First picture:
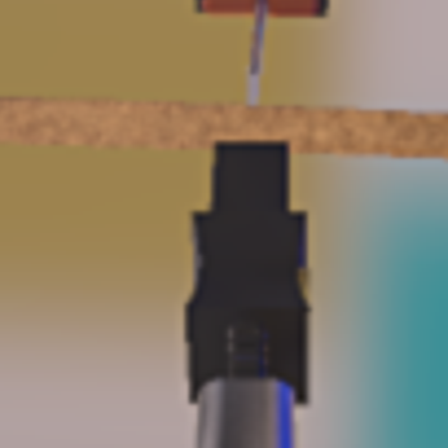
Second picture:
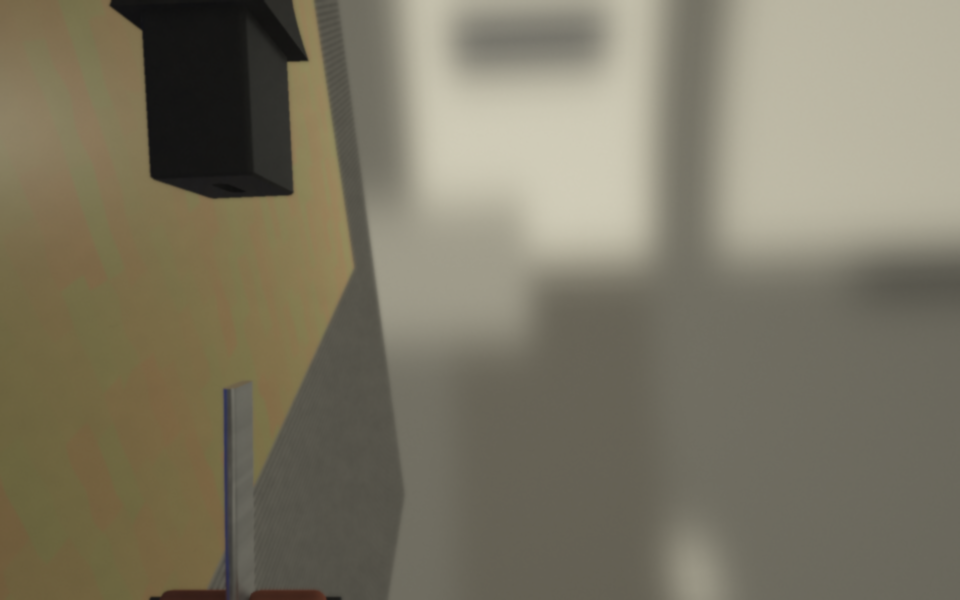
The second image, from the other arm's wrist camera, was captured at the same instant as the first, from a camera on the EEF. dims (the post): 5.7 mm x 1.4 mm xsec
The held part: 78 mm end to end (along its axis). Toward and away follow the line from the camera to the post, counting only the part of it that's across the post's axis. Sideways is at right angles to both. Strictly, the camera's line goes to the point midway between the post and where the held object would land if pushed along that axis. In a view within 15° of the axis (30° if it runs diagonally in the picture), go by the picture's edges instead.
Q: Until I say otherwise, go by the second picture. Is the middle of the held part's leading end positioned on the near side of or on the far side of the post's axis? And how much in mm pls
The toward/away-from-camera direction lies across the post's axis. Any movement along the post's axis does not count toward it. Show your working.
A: The second picture: leading end at (229, 188), post at (238, 384)
The first picture: leading end at (251, 181), post at (252, 90)
Let g be the gap along the axis, d the offset away from the second picture's camera, and s the offset to the right in the second picture
s ≈ -0.7 mm
In the second picture it looks 21.1 mm out along the axis: 0.99 g + 0.15 d = 21.1
In the first picture it looks 12.4 mm out along the axis: 0.56 g + 0.74 d + 0.37 s = 12.4
Solving: g = 21.1 mm, d = 1.1 mm
=> far side, 1.1 mm
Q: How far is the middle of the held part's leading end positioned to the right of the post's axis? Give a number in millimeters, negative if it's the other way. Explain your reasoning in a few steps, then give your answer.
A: Leading end at (229, 188), post at (238, 384)
Gap along the axis ≈ 21.1 mm
Pushed straight on, it lands at (231, 383)
Its miss has a component of 7.0 px left
Scale that way ≈ 9.94 px/mm
Offset = 7.0 / 9.94 = 0.7 mm
=> -0.7
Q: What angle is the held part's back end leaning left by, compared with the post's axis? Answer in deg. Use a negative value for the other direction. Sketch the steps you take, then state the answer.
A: Leading end at (229, 188)
10 mm back along its center line: (224, 95)
If it were straight, that would be at (228, 94)
The difference has a component of 4.0 px left
At about 10.09 px/mm, that's 4.0 / 10.09 = 0.4 mm
Its back end leans asin(0.4 / 10) = 2° that way, so its leading end points right
=> 2
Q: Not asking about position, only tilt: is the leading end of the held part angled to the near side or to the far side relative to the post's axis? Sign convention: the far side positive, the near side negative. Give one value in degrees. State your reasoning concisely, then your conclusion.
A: If it were straight, the held part would be seen about 98° from end-on
It's seen about 99° from end-on
Its back end leans 99 - 98 = 1° to the far side, so its leading end points to the near side
=> -1
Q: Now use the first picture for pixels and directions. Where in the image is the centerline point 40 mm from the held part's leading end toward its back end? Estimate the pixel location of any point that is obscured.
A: (247, 395)
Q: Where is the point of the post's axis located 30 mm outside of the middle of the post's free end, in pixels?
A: (239, 218)
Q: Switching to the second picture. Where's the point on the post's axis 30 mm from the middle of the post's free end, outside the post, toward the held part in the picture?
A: (235, 103)
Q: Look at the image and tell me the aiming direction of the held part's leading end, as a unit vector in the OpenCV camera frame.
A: [0.04, 1.00, 0.03]
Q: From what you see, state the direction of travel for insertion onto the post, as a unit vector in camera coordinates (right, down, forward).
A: [0.00, 1.00, 0.03]
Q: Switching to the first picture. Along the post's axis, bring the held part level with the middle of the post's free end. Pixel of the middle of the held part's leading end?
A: (259, 94)
